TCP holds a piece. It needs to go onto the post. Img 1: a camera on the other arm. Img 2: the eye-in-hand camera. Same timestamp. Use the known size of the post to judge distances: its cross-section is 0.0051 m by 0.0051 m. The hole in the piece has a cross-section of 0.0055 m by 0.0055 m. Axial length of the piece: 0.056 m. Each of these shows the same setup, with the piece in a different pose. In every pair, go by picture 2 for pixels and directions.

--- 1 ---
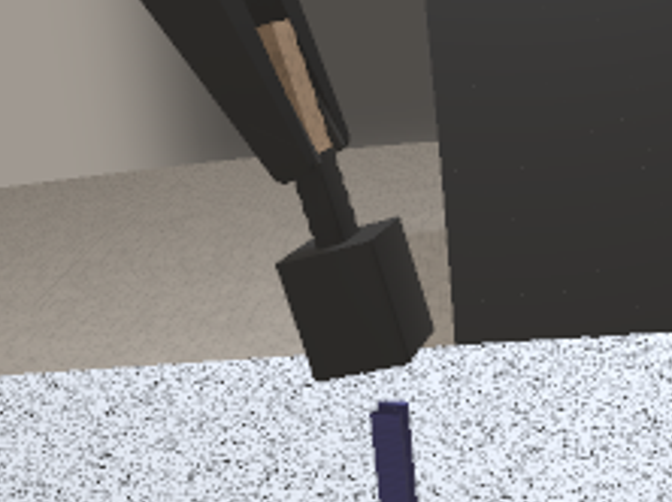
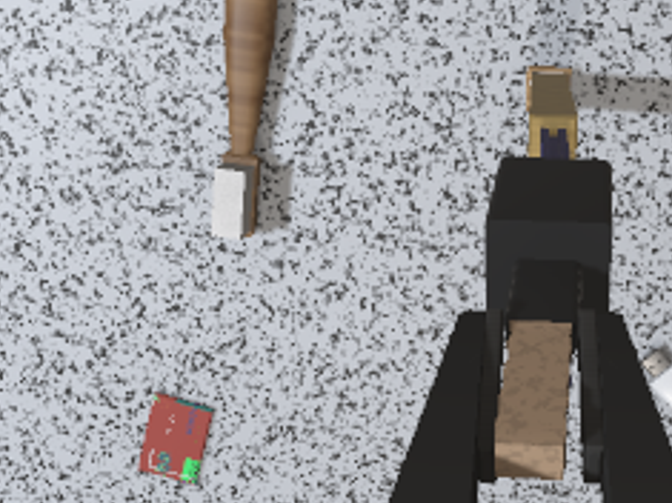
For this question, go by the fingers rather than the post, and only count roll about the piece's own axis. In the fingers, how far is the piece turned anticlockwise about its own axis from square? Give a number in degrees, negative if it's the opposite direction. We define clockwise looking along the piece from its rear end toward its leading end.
0.4

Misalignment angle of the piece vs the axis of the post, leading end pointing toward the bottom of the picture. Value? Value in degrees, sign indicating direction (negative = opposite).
-13.4

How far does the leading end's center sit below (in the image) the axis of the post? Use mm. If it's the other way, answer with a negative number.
1.4

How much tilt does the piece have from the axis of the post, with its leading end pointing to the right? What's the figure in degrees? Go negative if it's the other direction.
3.5

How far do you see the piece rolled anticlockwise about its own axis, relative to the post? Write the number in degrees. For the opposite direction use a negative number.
1.3
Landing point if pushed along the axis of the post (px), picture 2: [553, 194]

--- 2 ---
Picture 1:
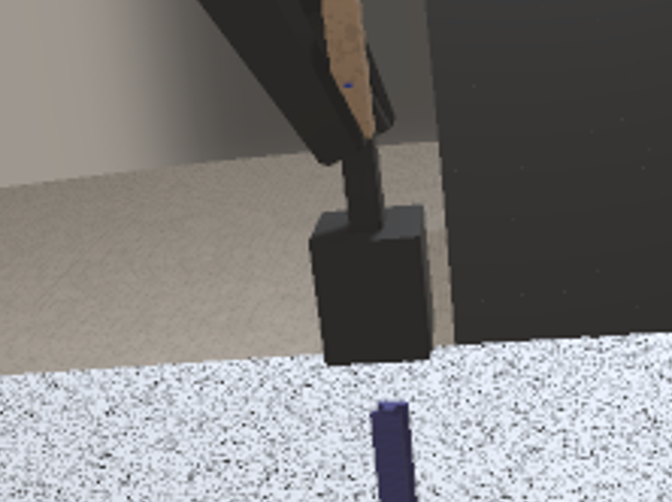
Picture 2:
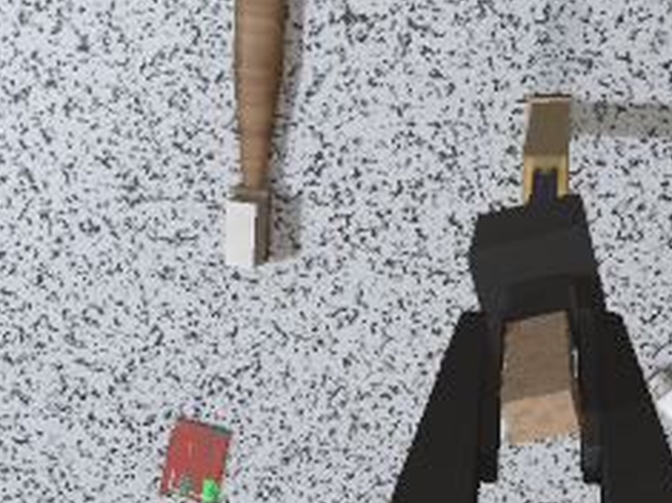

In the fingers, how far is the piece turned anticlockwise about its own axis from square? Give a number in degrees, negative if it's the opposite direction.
13.7

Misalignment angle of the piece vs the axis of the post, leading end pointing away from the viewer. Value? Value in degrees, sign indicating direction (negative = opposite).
0.0

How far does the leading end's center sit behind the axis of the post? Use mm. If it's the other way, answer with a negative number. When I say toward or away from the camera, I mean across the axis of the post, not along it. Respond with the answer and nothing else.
0.1

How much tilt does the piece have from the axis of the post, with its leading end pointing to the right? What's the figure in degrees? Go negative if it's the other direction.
-1.2

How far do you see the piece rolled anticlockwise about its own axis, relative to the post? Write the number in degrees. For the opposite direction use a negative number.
13.7
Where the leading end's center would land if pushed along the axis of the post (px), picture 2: [541, 233]
